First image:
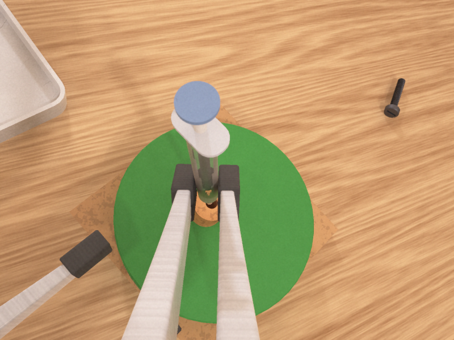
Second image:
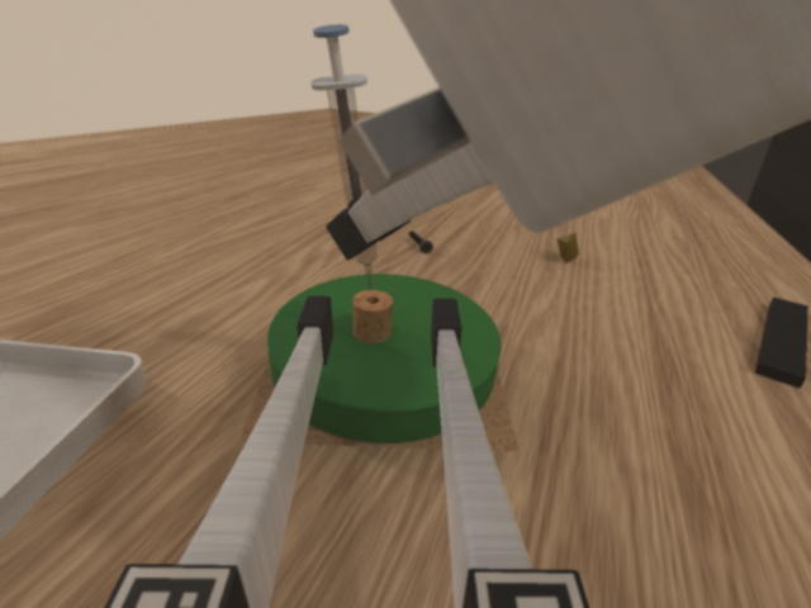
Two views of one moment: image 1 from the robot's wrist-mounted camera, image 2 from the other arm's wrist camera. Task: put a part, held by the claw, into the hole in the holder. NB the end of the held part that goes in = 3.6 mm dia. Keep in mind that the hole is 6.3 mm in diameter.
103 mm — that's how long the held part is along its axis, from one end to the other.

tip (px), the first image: [209, 201]
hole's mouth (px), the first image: [211, 202]
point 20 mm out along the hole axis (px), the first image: [219, 192]
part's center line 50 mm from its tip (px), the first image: [205, 170]
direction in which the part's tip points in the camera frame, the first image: [-0.01, 0.31, 0.95]
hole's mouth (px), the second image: [372, 300]
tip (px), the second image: [371, 287]
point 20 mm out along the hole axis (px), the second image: [373, 261]
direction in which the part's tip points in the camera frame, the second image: [0.08, 0.76, 0.65]
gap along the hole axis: 8.7 mm
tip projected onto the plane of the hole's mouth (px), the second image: [371, 303]
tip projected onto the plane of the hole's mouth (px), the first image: [206, 205]

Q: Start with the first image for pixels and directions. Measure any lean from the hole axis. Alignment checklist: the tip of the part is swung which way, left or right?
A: right

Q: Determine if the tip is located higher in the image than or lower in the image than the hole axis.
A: lower

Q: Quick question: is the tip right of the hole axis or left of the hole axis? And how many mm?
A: left, 2.6 mm

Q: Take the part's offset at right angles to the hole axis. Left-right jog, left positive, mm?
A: -2.6 mm

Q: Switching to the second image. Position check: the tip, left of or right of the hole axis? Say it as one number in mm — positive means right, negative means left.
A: -0.6

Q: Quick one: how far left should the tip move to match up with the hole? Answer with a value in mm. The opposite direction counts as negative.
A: -0.6

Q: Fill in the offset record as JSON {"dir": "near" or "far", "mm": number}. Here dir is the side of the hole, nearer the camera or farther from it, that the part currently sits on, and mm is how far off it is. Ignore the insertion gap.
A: {"dir": "near", "mm": 3.0}
